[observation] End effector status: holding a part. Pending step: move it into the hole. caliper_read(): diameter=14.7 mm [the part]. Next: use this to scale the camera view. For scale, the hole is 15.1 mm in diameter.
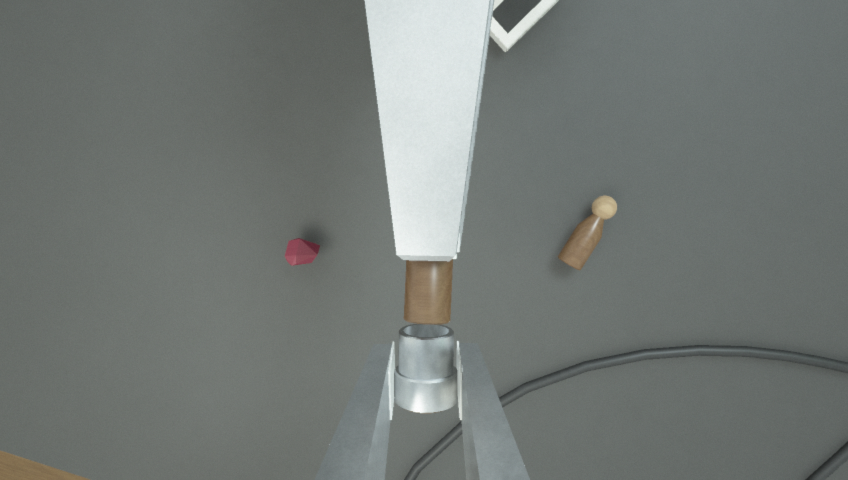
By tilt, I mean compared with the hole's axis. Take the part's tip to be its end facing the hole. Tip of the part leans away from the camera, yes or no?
No
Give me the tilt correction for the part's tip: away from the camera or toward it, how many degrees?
Away from the camera, 7°
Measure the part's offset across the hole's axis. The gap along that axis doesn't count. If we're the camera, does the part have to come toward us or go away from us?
away from us
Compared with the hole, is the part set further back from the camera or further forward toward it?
Further forward
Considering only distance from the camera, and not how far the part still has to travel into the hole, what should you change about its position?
Move it farther from the camera
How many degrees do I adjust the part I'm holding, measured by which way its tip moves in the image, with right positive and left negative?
2°
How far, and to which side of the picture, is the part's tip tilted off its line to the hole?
2° to the left
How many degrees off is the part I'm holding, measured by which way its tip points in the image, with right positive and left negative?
-2°
